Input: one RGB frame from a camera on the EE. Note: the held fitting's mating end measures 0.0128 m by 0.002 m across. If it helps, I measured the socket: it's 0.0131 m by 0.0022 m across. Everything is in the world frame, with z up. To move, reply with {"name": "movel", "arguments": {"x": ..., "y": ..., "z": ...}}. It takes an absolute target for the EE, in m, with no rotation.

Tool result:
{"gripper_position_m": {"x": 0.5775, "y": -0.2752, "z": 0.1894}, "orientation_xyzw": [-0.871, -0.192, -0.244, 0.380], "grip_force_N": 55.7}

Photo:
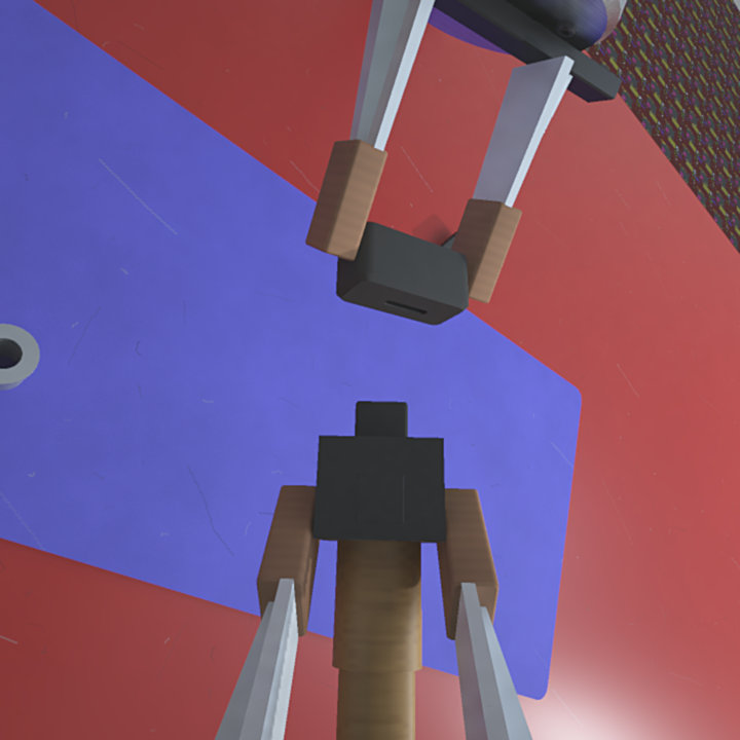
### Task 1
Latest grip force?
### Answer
55.7 N
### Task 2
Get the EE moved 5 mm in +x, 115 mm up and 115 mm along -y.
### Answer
{"name": "movel", "arguments": {"x": 0.5825, "y": -0.3902, "z": 0.3044}}
